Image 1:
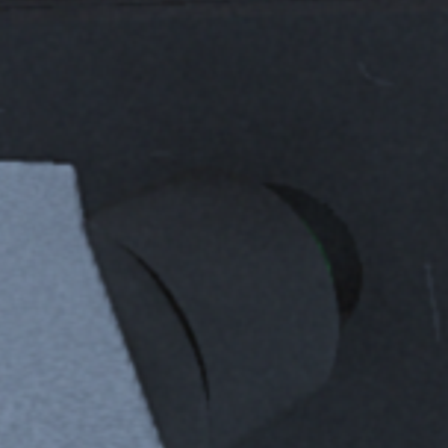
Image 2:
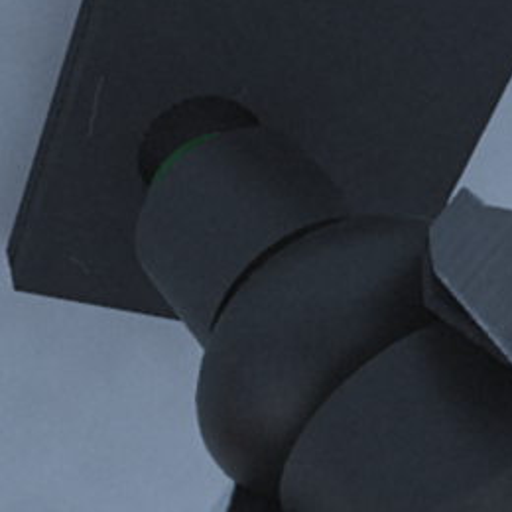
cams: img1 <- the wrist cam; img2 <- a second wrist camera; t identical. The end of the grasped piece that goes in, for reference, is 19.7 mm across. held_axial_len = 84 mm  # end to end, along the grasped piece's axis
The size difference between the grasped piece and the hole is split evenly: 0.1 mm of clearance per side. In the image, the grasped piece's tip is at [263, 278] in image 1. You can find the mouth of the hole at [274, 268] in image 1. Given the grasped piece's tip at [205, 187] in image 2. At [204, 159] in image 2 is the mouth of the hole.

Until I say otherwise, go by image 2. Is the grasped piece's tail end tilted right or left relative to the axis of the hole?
Right

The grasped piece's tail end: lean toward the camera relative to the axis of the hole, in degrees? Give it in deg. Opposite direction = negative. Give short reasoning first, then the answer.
If it were straight, the grasped piece would be seen about 31° from end-on
It's seen about 47° from end-on
Its tail end leans 47 - 31 = 16° away from the camera, so its tip points toward the camera
Answer: -16

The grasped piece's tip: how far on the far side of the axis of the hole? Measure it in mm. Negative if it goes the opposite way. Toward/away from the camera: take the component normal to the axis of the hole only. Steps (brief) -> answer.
Image 2: tip at [205, 187], hole at [204, 159]
Image 1: tip at [263, 278], hole at [274, 268]
Let g be the gap along the axis, d the offset away from image 2's camera, and s the offset to the right in image 2
s ≈ -1.8 mm
In image 2 it looks 3.6 mm out along the axis: 0.49 g + 0.87 d + 0.01 s = 3.6
In image 1 it looks 1.6 mm out along the axis: 0.5 g - 0.11 d + 0.86 s = 1.6
Solving: g = 6.4 mm, d = 0.5 mm
Answer: 0.5
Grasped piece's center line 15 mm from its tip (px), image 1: [177, 323]
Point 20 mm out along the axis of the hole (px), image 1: [214, 345]
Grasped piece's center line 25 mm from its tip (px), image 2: [293, 292]
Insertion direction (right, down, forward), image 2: [-0.35, -0.60, 0.72]
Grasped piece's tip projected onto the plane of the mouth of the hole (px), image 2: [195, 167]
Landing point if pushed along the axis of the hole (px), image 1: [281, 255]

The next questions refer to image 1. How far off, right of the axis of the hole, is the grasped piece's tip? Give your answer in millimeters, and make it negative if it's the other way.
0.7

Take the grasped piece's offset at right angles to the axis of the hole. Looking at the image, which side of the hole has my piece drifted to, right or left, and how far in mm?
Right, 0.7 mm
